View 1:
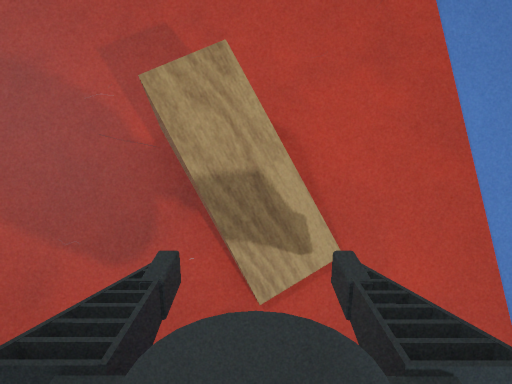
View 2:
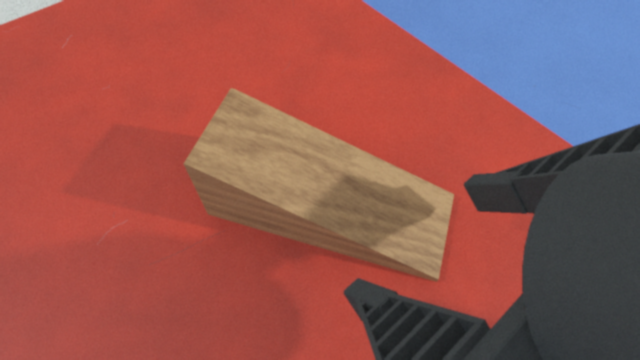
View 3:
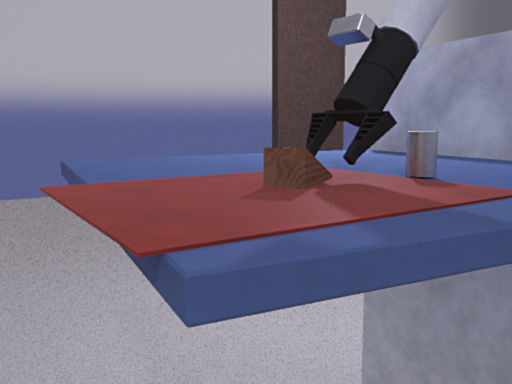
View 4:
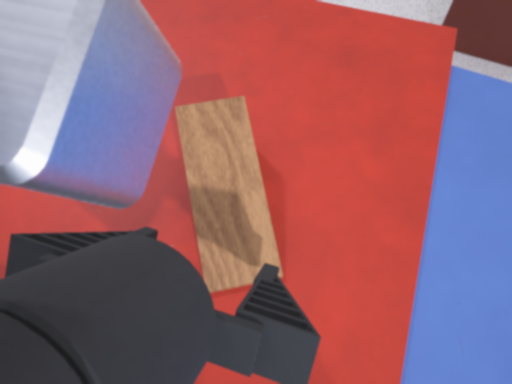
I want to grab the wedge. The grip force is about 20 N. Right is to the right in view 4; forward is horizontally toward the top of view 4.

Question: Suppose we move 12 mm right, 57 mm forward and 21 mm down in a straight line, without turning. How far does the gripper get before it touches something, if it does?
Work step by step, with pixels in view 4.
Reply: Path of the gripper's tip: (207, 258) to (235, 189)
Height above the table: 22 mm to 2 mm
After 30 mm, a finger hits the wedge at (269, 247).
Answer: About 30 mm
